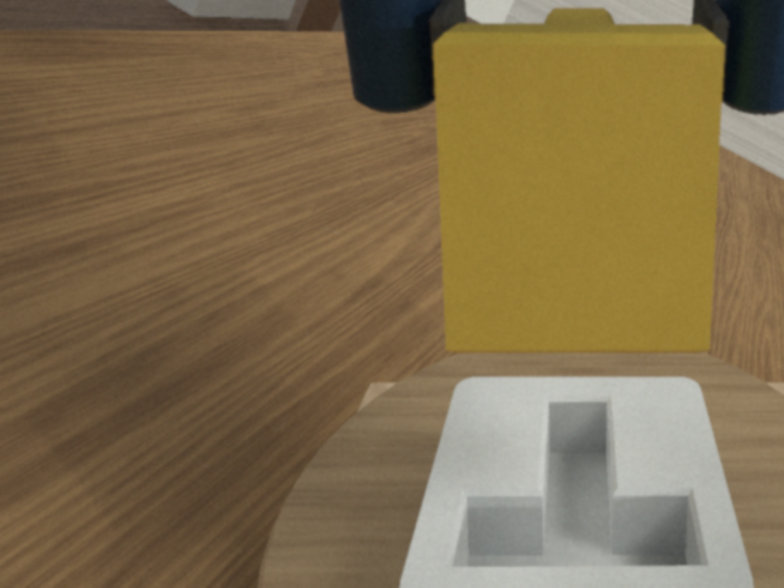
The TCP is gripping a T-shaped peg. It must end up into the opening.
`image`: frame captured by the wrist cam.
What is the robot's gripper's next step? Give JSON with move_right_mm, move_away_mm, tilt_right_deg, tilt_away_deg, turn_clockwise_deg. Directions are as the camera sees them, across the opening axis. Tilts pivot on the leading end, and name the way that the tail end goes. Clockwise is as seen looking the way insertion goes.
{"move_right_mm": 0.0, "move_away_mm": -0.1, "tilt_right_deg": 0, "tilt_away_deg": 0, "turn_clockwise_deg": 0}

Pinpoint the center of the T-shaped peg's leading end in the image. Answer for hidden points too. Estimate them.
x=578, y=292

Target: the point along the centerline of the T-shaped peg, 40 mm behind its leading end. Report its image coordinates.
x=579, y=30

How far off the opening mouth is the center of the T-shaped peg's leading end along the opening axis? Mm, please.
30.7 mm

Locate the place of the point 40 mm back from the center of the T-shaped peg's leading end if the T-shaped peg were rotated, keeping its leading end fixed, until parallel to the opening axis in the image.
x=579, y=30

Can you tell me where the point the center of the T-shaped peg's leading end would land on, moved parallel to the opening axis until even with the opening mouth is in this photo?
x=577, y=466
